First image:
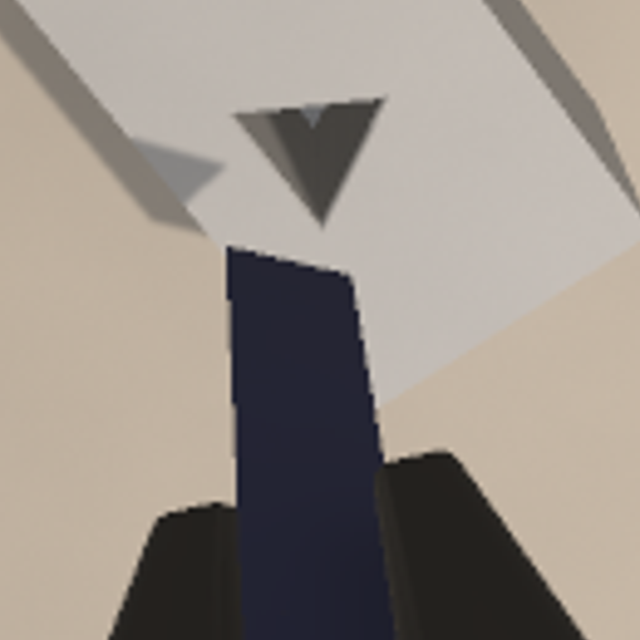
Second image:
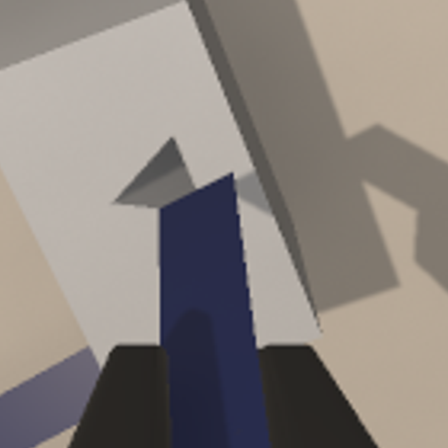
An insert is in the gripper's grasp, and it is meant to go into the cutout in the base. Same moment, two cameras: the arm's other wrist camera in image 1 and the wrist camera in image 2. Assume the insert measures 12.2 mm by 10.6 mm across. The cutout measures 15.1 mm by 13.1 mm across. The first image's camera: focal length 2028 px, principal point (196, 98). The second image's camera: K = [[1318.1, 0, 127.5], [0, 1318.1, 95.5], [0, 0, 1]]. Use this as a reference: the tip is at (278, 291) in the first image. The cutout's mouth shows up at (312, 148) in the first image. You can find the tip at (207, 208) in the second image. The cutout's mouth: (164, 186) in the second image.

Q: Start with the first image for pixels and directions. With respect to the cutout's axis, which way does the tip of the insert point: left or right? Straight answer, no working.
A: left
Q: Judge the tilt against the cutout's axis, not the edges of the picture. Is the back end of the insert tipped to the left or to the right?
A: right
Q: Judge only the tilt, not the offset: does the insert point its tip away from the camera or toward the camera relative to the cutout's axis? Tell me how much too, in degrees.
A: toward, 1°
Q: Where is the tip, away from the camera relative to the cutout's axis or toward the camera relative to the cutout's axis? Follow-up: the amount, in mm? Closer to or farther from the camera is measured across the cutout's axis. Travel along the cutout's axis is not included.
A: away, 7 mm
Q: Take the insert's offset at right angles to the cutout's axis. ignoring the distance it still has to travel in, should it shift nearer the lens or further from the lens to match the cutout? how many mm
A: nearer the lens, 7 mm
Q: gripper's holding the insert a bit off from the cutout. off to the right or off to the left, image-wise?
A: to the left
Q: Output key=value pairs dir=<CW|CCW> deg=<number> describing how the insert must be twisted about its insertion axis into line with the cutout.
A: dir=CCW deg=22
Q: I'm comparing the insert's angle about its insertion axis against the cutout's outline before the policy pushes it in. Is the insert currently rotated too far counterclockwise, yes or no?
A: No.
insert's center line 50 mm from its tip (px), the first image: (309, 609)
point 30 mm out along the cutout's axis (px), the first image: (320, 275)
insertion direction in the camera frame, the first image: [0.03, -0.35, 0.94]
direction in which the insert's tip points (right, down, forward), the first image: [-0.01, -0.36, 0.93]
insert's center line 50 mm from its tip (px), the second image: (226, 428)
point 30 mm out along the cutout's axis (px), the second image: (173, 292)
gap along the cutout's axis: 18 mm
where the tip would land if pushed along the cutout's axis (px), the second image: (199, 150)
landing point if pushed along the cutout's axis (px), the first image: (276, 215)
